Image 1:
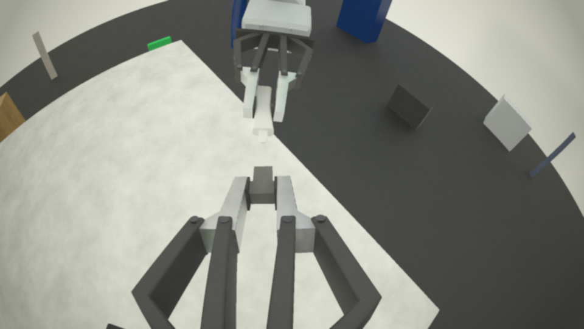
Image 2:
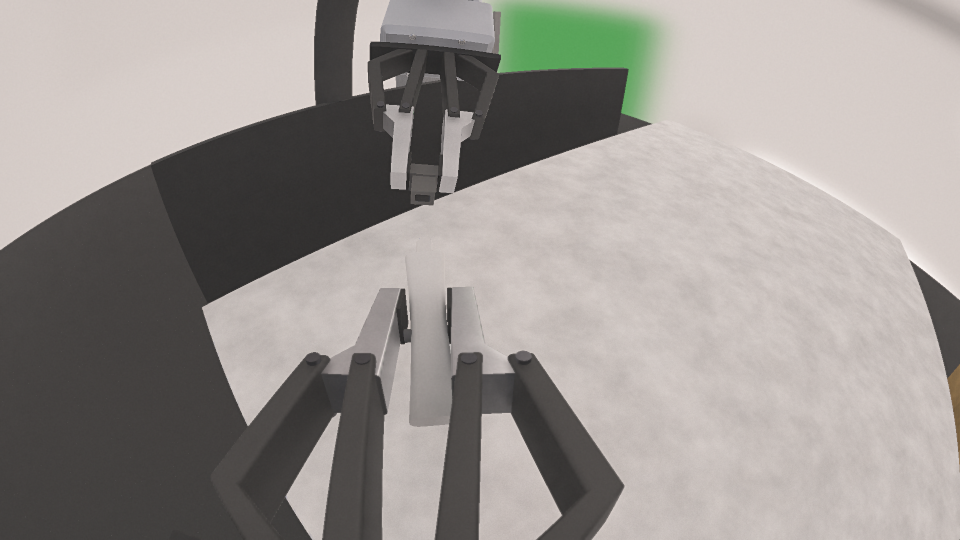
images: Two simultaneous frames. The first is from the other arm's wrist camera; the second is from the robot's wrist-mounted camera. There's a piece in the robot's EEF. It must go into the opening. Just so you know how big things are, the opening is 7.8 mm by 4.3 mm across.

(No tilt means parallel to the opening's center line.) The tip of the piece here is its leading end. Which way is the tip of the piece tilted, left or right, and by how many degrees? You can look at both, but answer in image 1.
Right, 2.8 degrees
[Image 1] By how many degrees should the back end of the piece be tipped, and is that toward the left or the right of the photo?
2.8°, toward the right.
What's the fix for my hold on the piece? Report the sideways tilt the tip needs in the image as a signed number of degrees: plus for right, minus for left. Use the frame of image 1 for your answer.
-2.8°
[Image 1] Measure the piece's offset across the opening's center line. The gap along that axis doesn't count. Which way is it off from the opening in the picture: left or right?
Left
